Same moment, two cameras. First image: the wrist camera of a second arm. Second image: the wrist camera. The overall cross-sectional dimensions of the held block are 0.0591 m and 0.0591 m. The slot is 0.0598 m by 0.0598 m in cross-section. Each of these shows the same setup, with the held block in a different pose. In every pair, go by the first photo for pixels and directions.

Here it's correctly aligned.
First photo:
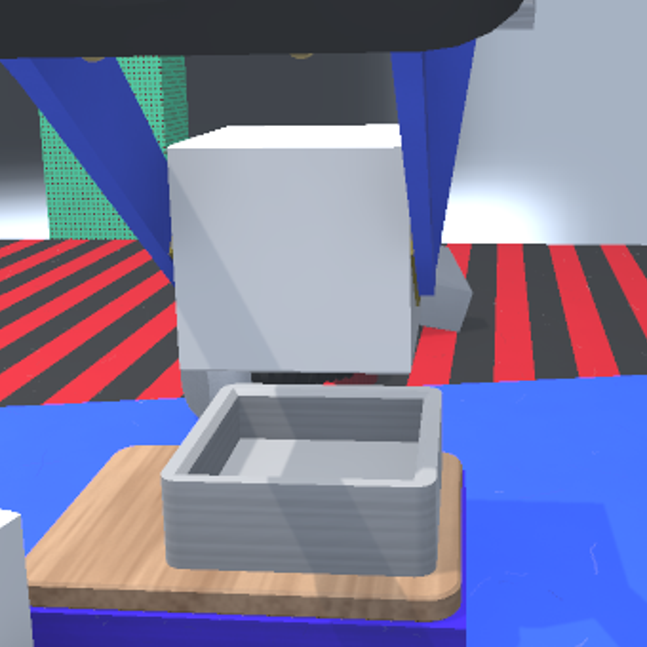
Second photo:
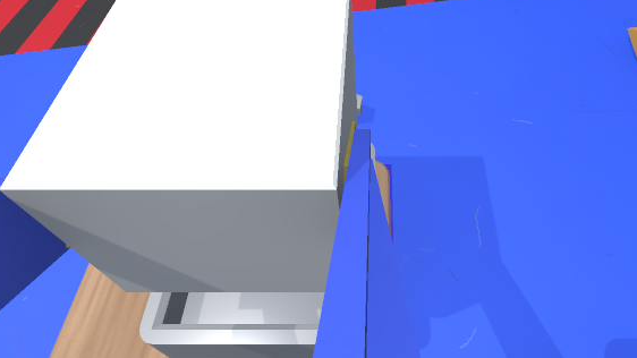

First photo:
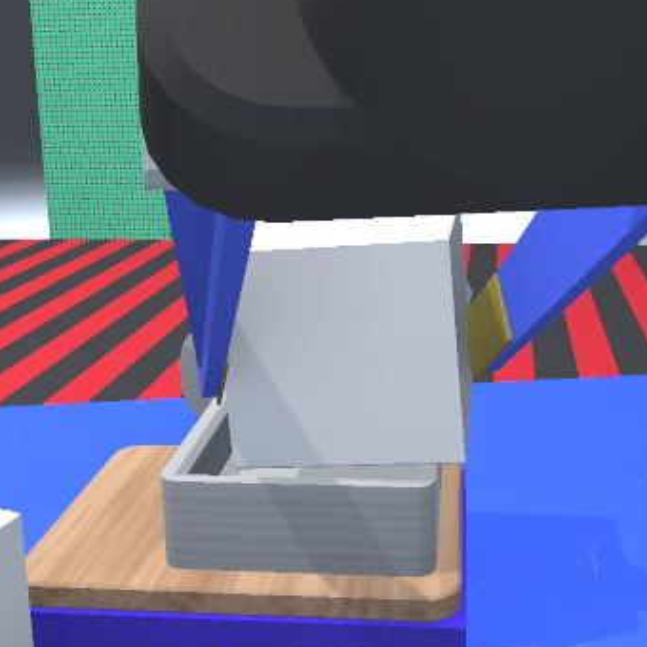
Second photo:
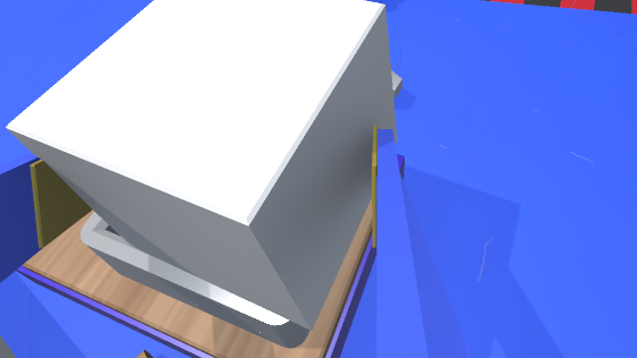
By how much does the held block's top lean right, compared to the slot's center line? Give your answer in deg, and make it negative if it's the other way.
-4

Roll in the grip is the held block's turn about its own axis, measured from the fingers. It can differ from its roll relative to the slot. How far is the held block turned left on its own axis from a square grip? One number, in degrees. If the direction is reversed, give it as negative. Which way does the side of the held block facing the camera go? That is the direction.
22

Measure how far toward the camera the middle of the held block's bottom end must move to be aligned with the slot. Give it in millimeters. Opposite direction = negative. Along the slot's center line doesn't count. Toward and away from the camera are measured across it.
-5.7

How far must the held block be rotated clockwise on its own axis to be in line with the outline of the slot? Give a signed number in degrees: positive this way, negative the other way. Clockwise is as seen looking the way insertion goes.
-2

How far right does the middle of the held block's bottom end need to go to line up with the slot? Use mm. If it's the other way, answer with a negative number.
-14.1

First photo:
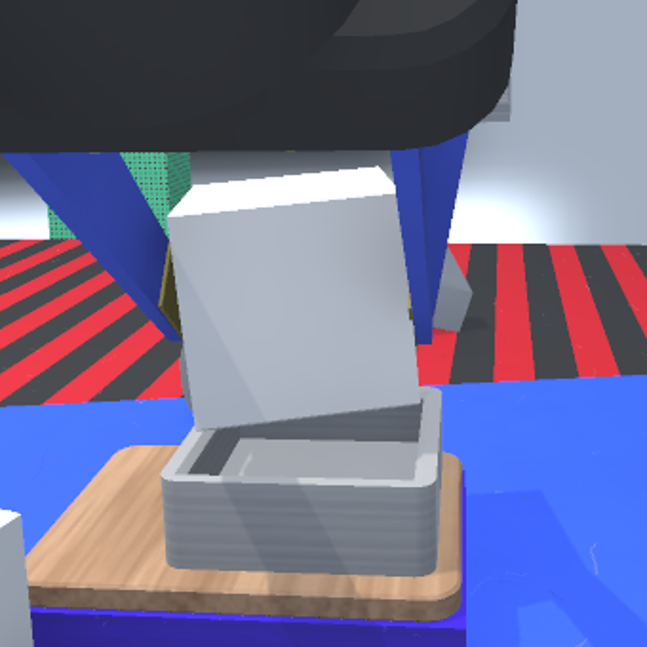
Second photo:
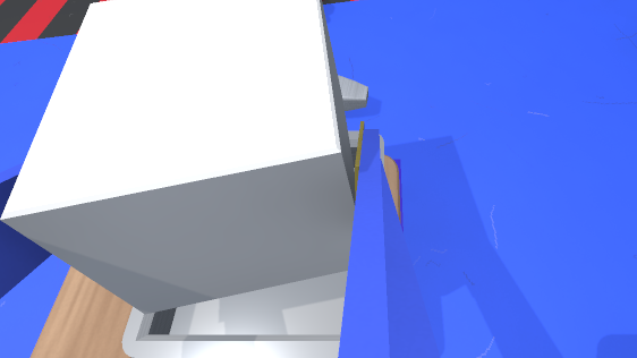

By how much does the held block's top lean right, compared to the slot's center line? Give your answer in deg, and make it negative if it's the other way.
-4

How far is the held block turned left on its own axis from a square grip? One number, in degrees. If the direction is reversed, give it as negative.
-10

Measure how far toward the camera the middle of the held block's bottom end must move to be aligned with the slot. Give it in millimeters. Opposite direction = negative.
6.6

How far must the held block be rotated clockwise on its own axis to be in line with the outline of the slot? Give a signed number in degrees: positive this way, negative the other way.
10

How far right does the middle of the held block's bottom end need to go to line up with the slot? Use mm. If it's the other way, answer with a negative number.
1.9
